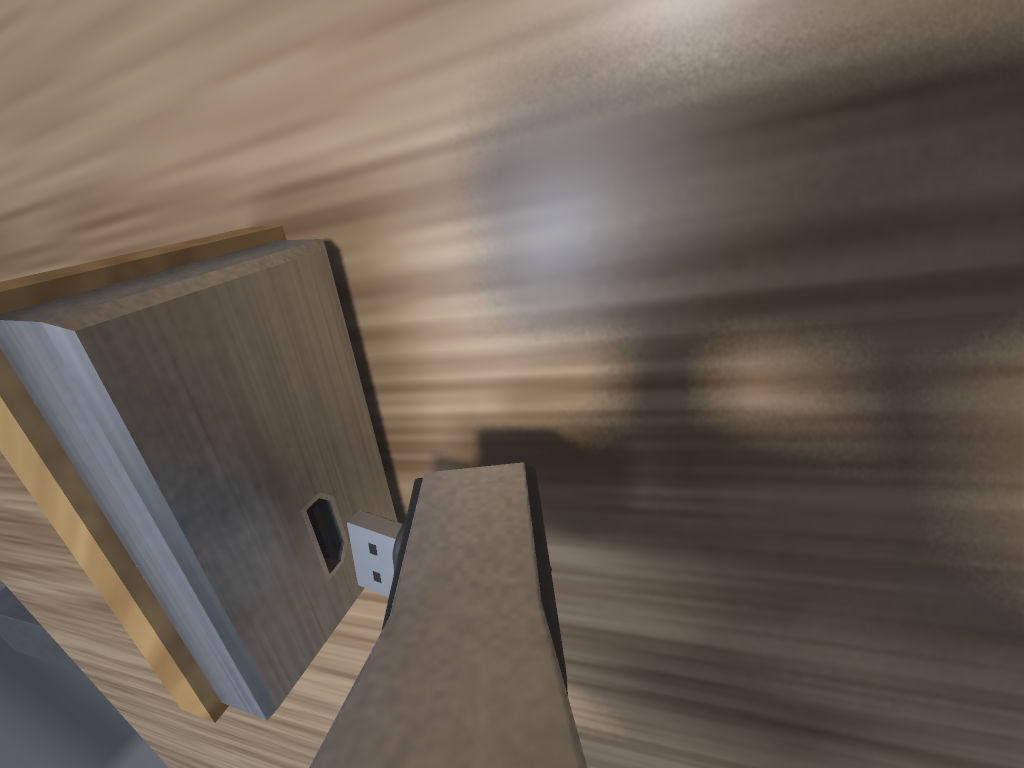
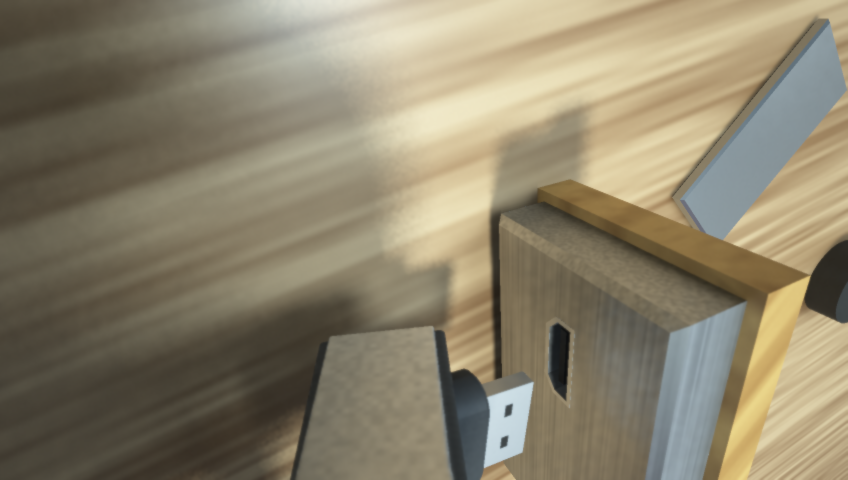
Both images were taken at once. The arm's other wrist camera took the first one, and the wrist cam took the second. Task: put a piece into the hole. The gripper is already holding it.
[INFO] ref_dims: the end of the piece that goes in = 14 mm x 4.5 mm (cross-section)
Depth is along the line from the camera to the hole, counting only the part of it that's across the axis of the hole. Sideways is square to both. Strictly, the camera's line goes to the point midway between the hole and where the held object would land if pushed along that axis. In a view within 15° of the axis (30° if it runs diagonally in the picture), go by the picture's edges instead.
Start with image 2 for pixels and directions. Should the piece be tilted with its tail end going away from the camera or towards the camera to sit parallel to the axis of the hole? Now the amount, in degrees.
away, 7 degrees

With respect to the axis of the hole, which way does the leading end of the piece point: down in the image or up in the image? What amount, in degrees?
down, 4 degrees

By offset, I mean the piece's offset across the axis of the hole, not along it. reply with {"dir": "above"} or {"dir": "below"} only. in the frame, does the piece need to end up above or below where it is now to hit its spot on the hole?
{"dir": "above"}

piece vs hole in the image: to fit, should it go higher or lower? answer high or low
high
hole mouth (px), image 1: (328, 532)
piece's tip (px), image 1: (360, 543)
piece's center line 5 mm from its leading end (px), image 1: (387, 553)
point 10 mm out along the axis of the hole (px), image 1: (376, 543)
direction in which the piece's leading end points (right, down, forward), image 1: [-0.94, -0.21, 0.28]
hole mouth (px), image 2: (558, 359)
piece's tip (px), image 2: (520, 408)
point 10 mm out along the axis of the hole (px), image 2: (508, 380)
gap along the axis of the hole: 0.0100 m
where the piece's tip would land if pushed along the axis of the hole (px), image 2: (570, 385)
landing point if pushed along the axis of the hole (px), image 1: (309, 532)

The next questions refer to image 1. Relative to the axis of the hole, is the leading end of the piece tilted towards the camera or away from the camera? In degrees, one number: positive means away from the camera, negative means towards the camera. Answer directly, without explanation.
-5

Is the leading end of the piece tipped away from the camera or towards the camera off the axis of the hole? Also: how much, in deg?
towards, 5 degrees
